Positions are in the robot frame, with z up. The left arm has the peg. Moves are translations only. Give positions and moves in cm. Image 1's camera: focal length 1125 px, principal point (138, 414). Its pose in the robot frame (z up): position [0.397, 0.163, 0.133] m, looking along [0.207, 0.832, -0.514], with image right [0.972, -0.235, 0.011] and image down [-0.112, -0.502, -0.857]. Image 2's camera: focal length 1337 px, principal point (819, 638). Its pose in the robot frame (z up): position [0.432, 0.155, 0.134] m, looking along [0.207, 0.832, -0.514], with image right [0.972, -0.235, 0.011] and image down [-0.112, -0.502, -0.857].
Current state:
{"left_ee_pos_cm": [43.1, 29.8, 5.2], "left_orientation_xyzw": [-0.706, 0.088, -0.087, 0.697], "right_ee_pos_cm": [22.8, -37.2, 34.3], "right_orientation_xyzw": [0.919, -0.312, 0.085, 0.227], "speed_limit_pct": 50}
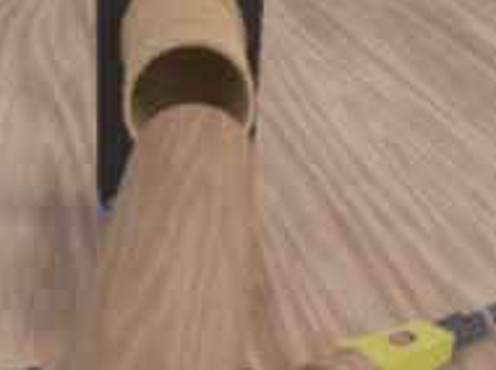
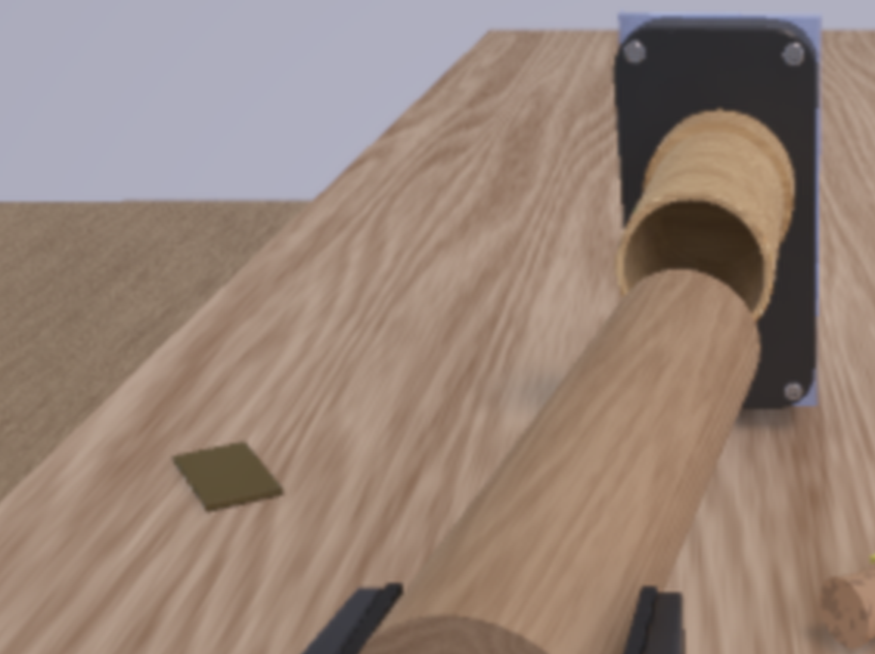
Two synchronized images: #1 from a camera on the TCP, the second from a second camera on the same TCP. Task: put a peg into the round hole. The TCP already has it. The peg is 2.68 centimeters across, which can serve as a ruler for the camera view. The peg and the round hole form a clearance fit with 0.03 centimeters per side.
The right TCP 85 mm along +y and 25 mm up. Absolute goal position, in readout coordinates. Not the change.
[22.8, -28.7, 36.8]
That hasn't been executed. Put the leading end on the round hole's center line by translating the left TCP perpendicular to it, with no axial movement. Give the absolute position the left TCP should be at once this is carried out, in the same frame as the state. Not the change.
[43.1, 29.8, 5.8]
